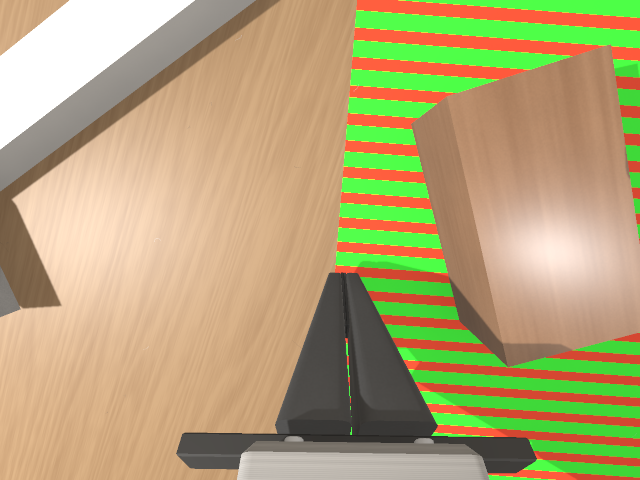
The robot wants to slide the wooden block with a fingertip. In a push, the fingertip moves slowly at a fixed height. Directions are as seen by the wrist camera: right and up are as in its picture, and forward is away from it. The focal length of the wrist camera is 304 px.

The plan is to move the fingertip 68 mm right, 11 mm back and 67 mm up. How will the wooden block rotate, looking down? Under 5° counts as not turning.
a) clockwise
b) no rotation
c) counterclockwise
a

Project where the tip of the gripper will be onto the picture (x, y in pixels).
(498, 131)

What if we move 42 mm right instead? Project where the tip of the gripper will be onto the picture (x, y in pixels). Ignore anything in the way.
(430, 279)

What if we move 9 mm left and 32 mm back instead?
(325, 290)

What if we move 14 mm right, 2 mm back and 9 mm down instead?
(372, 298)
